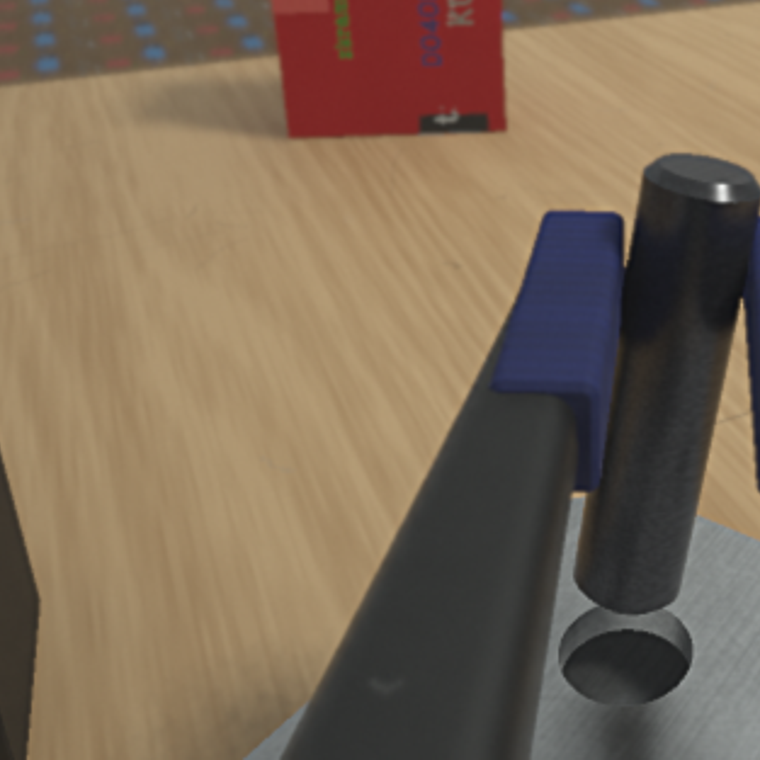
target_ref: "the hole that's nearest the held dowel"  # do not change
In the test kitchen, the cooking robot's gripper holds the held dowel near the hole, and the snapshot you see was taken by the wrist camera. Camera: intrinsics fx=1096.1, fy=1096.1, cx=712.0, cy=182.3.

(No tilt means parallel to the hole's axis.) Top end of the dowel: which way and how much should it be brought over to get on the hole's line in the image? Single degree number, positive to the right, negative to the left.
-9°
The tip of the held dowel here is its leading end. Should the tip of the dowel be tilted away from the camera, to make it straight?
Yes
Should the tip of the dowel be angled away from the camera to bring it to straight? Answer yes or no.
yes
